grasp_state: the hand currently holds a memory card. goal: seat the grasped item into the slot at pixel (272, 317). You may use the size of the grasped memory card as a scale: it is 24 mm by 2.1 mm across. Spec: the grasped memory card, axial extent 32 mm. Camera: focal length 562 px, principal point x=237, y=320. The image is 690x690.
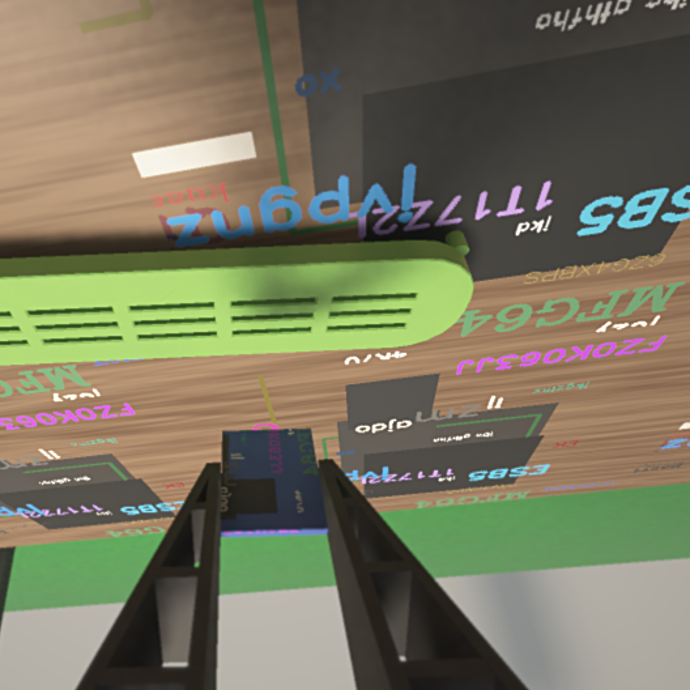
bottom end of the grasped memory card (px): x=266, y=431
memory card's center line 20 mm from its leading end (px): x=270, y=490
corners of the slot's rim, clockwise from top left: x=232, y=317, x=314, y=313, x=313, y=318, x=232, y=322
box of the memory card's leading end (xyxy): [222, 427, 311, 435]
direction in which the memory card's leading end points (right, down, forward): [-0.01, -0.54, 0.84]
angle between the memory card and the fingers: 14°
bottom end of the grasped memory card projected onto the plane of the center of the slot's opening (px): x=258, y=328
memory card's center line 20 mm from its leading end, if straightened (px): x=272, y=505
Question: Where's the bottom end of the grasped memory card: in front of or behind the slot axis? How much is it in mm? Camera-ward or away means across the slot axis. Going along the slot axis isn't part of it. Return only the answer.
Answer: 5.1 mm behind
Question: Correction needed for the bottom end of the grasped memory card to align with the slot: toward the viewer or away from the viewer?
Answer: toward
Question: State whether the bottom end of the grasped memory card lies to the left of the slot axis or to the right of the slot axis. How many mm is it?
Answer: 4.6 mm left
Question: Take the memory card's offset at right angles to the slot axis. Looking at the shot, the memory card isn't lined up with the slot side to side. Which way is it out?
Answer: Left
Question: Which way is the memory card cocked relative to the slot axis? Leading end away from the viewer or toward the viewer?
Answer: away
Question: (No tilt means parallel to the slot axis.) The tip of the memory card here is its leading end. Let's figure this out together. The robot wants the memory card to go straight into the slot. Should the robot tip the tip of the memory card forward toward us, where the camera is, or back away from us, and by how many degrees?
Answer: Forward toward us, 22 degrees.
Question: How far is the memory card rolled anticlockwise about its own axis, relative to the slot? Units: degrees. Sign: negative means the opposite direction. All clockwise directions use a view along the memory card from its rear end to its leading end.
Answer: 0
